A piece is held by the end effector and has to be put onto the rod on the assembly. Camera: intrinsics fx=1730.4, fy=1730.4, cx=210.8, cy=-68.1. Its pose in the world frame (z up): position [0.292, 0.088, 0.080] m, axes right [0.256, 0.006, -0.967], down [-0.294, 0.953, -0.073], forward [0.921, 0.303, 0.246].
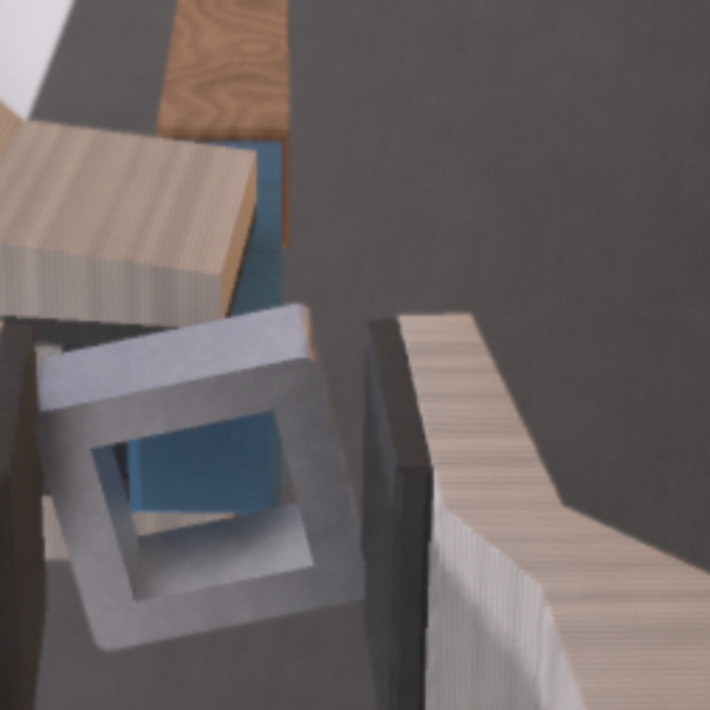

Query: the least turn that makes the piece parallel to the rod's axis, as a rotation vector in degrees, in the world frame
[0, 3, 0]
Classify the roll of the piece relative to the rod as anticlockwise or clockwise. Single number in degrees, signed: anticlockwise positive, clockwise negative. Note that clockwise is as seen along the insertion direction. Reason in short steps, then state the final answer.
Across its leading end, its midline runs from (70, 473) to (335, 418)
Matched to the rod, that would run from (65, 448) to (338, 443)
So it's rolled about 12° anticlockwise
Answer: 12
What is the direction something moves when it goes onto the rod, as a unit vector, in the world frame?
[0.98, 0.00, 0.22]
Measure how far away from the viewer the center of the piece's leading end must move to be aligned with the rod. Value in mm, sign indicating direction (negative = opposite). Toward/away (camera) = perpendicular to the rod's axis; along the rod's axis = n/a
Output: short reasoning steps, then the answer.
Leading end at (202, 445), rod at (204, 456)
Gap along the axis ≈ 5.9 mm
Pushed straight on, it lands at (205, 401)
Its miss has a component of 54.5 px toward the viewer
Scale that way ≈ 10.97 px/mm
Offset = 54.5 / 10.97 = 5.0 mm
Answer: 5.0
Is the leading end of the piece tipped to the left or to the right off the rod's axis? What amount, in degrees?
left, 3°
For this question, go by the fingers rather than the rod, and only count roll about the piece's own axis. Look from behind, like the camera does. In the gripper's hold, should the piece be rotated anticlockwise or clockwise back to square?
It should be rotated clockwise by 12 degrees.
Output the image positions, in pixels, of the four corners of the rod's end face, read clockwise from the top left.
(138, 398), (268, 400), (268, 512), (140, 510)
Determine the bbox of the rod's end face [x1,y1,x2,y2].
[138, 398, 268, 512]
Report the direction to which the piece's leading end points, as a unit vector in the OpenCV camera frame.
[-0.01, -0.30, 0.95]
